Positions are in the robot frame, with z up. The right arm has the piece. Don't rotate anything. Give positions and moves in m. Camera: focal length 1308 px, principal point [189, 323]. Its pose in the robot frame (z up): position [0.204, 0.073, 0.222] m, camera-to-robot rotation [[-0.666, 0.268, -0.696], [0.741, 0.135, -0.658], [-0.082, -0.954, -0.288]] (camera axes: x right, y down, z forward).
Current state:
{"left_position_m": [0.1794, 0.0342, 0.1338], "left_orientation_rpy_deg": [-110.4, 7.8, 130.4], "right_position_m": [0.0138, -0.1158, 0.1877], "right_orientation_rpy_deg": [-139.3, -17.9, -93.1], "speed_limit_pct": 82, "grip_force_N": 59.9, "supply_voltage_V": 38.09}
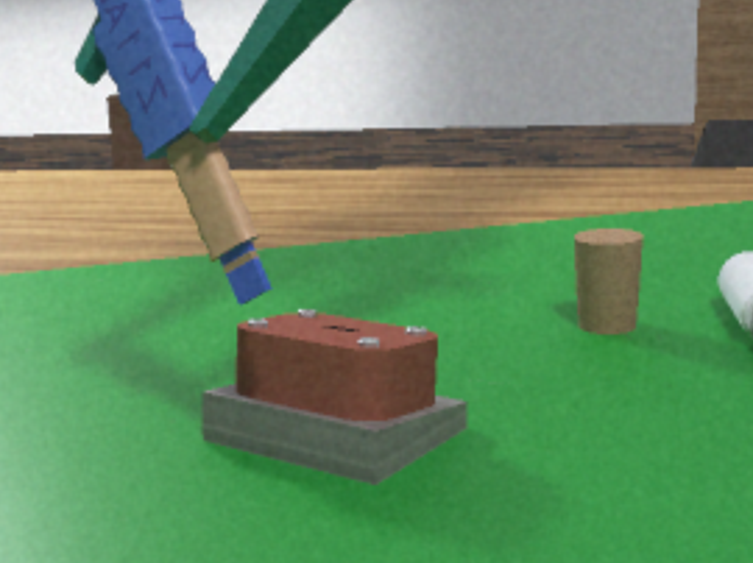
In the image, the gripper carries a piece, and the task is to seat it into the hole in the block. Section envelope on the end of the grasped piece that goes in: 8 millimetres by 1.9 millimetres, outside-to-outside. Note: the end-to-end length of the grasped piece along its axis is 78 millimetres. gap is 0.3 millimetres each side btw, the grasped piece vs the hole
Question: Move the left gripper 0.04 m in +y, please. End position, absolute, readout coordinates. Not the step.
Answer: [0.1794, 0.0742, 0.1338]
